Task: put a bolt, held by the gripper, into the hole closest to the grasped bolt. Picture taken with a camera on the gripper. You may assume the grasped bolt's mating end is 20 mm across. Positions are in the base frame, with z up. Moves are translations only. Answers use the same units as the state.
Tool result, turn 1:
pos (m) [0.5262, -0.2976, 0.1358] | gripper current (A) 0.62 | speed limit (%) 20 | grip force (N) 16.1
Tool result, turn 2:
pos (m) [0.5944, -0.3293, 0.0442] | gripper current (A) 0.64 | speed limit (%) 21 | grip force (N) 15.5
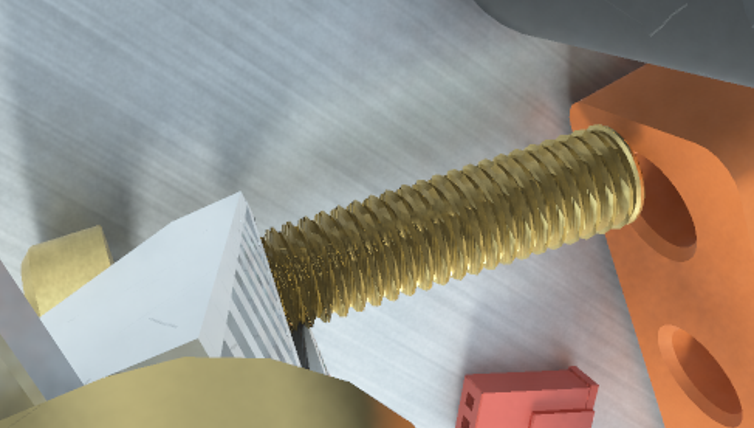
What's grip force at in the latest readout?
15.5 N
